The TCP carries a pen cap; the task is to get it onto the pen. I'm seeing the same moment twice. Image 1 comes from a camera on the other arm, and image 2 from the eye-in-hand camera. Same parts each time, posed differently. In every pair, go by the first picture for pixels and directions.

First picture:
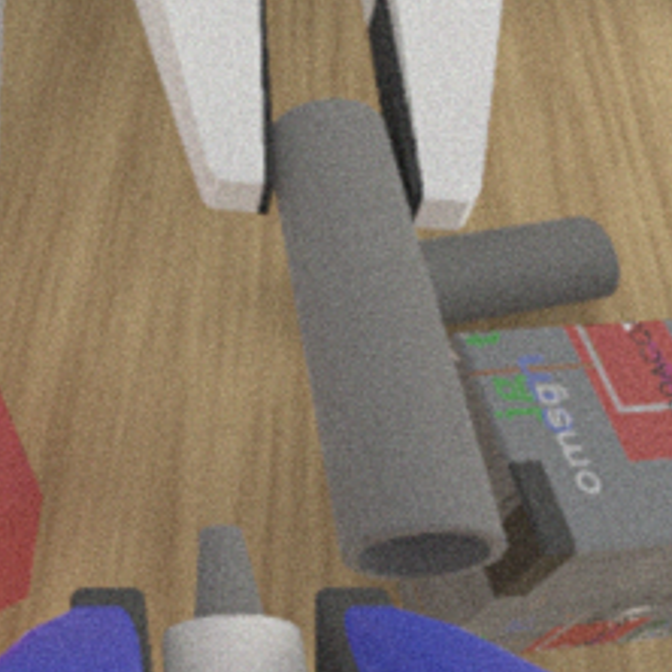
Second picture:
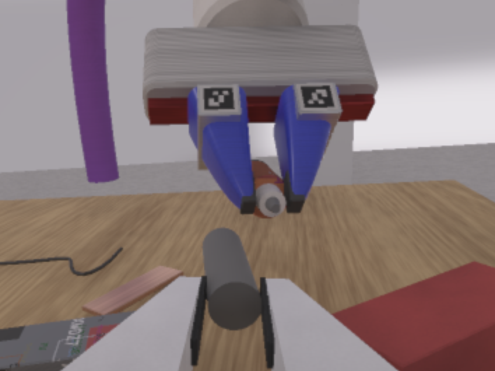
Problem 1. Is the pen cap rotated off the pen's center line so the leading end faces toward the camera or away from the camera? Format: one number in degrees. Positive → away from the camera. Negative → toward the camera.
0.0

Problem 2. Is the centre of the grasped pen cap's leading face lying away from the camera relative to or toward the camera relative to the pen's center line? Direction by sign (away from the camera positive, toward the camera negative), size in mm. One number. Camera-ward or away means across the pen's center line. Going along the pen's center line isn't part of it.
18

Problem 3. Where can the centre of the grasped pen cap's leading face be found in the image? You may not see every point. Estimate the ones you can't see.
(423, 556)

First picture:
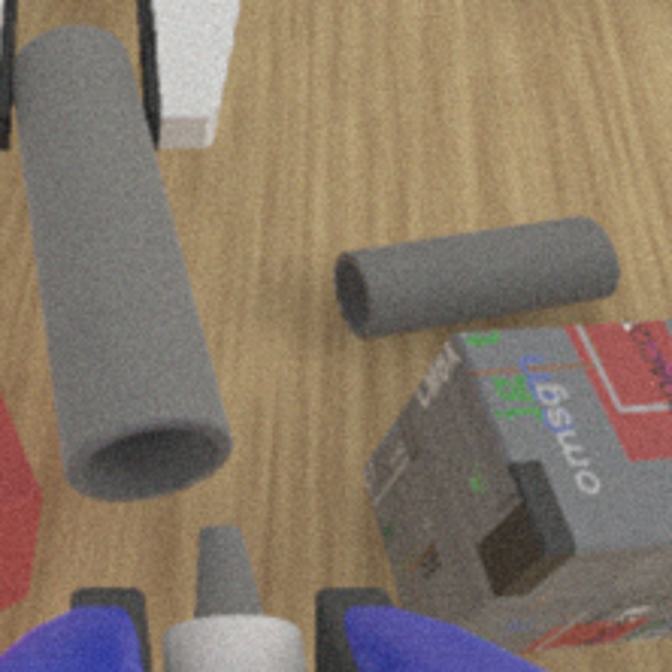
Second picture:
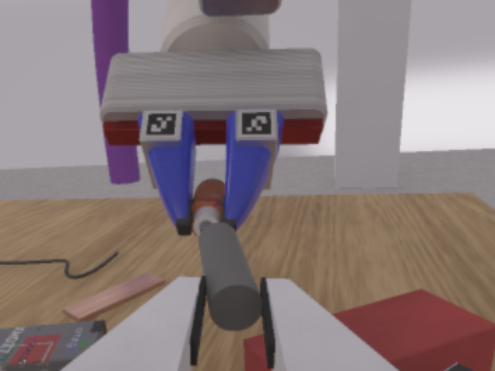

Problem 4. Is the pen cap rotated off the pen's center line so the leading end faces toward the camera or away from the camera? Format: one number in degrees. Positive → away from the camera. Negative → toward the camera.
-2.5

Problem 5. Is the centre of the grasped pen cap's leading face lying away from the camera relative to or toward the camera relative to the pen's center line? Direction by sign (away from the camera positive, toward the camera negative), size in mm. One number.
1

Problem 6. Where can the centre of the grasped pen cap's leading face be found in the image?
(150, 464)

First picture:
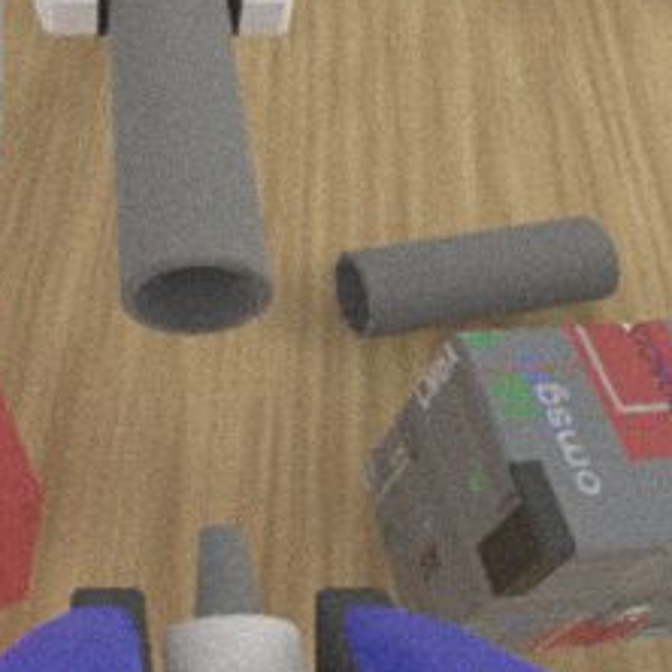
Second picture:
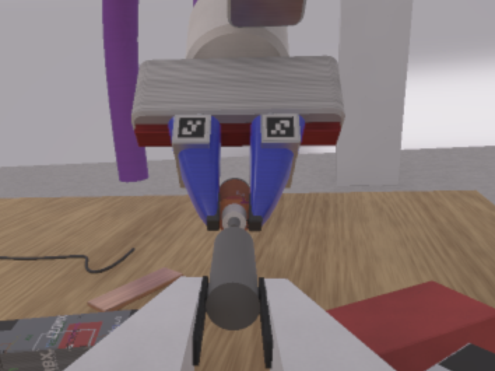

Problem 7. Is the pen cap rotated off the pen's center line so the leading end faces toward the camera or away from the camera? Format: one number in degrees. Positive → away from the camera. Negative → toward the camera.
0.0

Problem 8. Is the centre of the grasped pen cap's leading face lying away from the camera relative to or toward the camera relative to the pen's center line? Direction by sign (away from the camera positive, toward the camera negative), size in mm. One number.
0

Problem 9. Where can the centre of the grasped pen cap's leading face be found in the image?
(196, 299)

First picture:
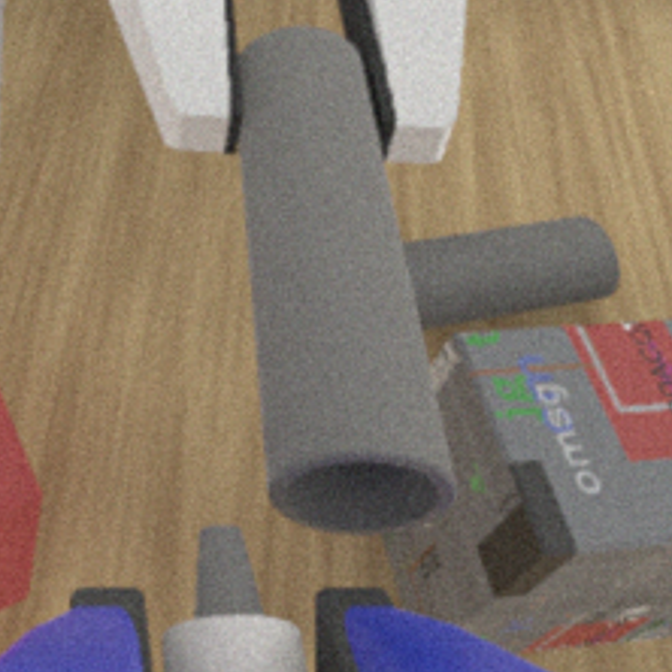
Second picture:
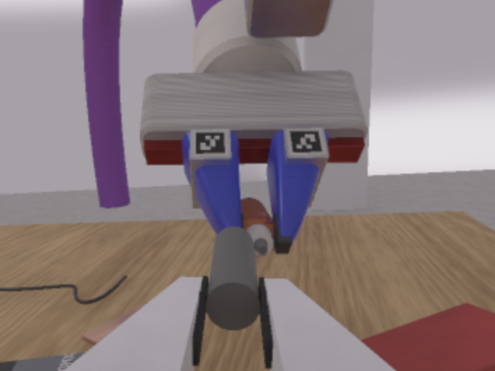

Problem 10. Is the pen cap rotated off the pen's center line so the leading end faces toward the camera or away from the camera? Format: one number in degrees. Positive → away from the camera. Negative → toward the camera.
-4.3

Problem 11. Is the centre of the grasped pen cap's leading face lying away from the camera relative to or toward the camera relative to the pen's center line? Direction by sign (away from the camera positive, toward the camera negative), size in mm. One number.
0

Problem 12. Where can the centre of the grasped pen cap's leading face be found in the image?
(361, 497)
